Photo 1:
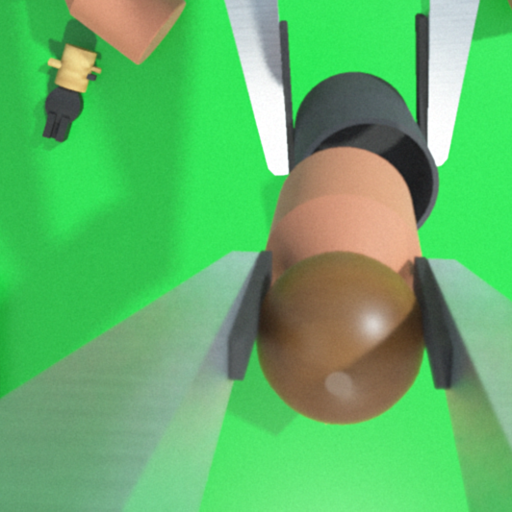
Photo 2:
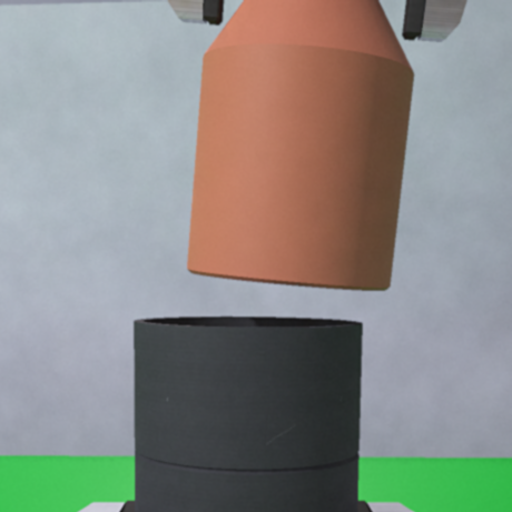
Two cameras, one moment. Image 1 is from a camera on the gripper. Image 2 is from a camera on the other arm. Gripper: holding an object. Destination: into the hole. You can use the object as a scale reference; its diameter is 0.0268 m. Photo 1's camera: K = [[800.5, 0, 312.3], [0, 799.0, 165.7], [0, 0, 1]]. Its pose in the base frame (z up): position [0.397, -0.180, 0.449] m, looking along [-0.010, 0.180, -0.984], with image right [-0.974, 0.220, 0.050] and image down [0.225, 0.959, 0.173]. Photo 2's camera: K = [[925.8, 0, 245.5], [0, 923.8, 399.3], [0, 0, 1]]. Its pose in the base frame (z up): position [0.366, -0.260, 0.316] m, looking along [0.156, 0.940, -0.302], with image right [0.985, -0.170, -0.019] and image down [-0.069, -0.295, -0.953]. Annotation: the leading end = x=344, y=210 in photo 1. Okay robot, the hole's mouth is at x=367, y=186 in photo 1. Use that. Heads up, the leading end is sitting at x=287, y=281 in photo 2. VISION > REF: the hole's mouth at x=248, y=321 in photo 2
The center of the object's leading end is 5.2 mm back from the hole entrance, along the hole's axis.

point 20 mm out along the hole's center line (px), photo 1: x=377, y=226
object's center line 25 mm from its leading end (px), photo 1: x=342, y=263
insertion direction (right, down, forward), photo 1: [-0.03, -0.34, 0.94]
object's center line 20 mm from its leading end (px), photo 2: x=302, y=125
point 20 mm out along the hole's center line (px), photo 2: x=249, y=163
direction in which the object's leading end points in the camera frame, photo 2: [-0.09, 0.98, 0.17]
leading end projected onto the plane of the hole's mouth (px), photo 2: x=287, y=320
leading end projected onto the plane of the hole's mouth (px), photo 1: x=342, y=200
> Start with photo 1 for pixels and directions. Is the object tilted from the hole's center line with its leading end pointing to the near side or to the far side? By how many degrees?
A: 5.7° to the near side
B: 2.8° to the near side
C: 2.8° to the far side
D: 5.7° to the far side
C
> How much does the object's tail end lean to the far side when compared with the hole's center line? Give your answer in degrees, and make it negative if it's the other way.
-2.8
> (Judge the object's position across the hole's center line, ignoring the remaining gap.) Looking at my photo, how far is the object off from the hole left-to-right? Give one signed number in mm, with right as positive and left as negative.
-5.6 mm
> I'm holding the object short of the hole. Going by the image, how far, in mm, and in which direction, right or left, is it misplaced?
5.6 mm, left
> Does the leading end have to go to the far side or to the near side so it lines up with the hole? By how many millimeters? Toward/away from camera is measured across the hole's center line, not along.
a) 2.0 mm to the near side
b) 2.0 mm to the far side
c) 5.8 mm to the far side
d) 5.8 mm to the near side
a
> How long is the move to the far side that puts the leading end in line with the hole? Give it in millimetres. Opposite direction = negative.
-2.0
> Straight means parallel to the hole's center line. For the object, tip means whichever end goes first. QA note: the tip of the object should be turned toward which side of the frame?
Left
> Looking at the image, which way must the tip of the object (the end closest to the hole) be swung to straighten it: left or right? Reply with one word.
left
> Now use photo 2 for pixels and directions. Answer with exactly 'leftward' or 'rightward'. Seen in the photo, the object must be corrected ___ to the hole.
leftward
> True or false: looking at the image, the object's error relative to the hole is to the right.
True
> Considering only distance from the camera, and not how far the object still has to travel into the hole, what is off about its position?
It is too far from the camera
